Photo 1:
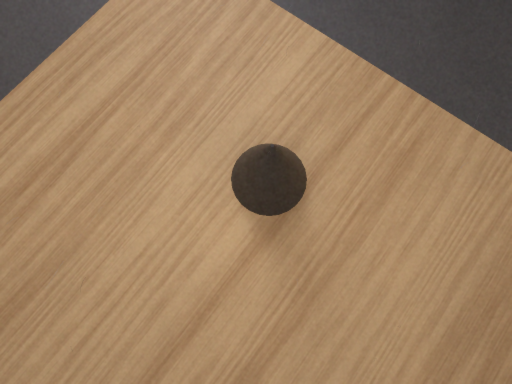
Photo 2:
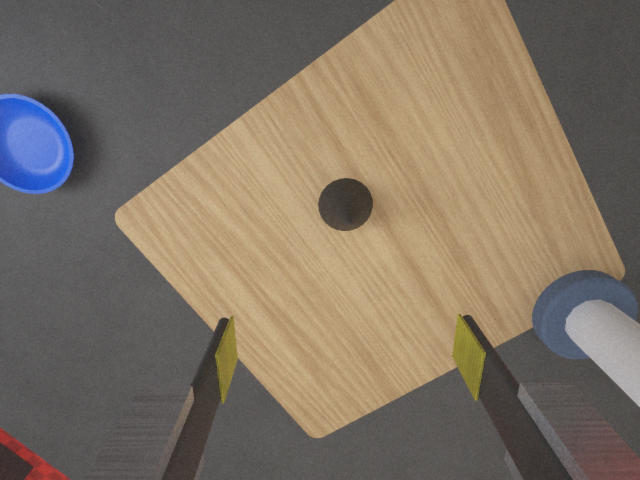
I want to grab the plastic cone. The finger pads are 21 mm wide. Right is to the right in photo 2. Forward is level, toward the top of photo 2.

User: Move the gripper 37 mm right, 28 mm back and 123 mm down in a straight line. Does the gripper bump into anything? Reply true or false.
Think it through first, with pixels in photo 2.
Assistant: Path of the gripper's tip: [345, 336] to [383, 271]
Height above the table: 200 mm to 78 mm
Nothing is in the way.
Answer: false
